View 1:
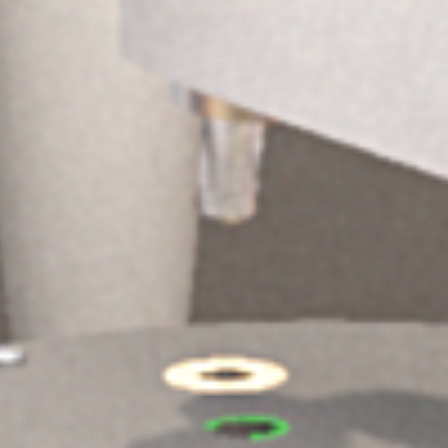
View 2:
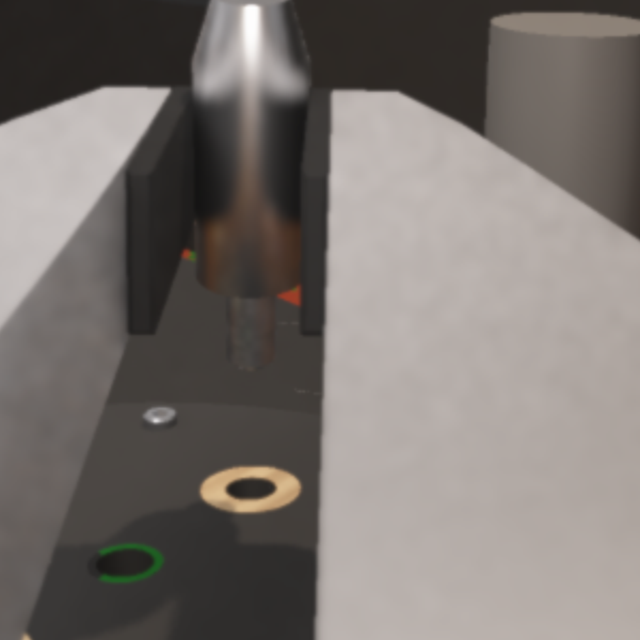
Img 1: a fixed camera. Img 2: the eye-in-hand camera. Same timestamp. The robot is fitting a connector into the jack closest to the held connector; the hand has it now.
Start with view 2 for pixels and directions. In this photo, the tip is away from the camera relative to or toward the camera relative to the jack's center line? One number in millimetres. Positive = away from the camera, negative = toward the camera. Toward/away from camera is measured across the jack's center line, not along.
0.1
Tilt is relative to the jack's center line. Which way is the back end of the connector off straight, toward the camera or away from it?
Toward the camera, by 9.5°.
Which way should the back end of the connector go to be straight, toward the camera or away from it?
Away from the camera, by 9.5°.
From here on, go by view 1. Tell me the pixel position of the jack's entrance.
[225, 375]
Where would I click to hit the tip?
[223, 217]
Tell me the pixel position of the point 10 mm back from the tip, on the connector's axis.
[234, 113]
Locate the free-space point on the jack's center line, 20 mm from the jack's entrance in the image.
[223, 164]
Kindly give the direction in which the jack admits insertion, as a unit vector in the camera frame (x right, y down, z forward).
[0.00, 0.97, 0.24]
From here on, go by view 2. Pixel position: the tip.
[251, 361]
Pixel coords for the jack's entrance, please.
[250, 488]
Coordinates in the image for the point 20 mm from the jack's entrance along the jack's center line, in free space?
[251, 318]
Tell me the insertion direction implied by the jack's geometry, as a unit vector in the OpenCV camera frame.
[-0.03, 0.98, 0.19]
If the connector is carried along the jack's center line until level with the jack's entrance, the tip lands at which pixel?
[250, 488]
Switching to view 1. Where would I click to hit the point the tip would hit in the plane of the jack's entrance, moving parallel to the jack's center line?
[224, 375]
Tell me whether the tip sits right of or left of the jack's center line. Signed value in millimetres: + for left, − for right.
0.1
